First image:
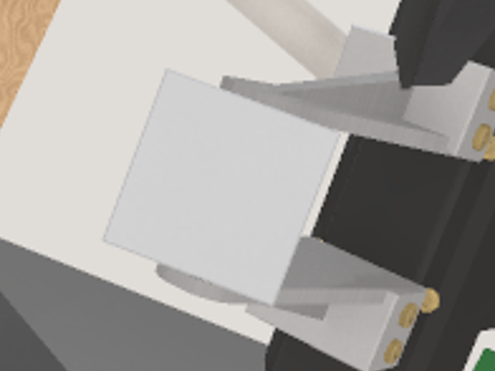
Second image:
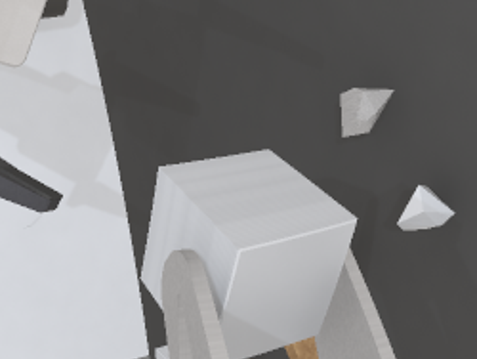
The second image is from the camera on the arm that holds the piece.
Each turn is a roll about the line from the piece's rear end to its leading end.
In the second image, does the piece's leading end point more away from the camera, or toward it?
Away
